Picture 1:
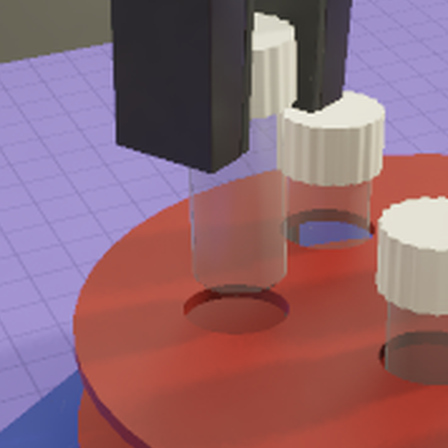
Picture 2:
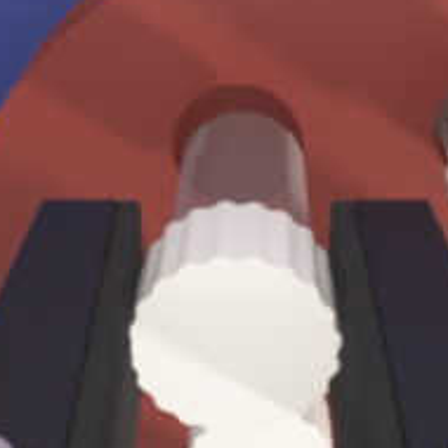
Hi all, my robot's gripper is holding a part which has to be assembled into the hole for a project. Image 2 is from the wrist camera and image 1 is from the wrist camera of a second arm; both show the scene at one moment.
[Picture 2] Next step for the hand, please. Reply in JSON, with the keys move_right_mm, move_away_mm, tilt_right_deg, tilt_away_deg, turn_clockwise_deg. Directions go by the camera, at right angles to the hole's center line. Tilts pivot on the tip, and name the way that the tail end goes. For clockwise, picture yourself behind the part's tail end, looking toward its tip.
{"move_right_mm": -0.8, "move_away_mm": -0.2, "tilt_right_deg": 1, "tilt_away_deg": 1, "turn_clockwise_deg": 0}
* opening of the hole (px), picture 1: x=236, y=308
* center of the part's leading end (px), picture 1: x=240, y=275
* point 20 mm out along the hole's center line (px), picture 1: x=236, y=207
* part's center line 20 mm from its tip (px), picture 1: x=236, y=172
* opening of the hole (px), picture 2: x=237, y=146
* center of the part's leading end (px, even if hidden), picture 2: x=243, y=165
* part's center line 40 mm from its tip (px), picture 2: x=235, y=319
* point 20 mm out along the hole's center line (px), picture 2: x=237, y=208
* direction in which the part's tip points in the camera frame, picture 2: [0.03, -0.48, 0.88]
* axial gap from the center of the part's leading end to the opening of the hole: 6.5 mm
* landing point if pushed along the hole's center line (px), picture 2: x=242, y=147
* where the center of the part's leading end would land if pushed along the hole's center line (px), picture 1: x=240, y=307
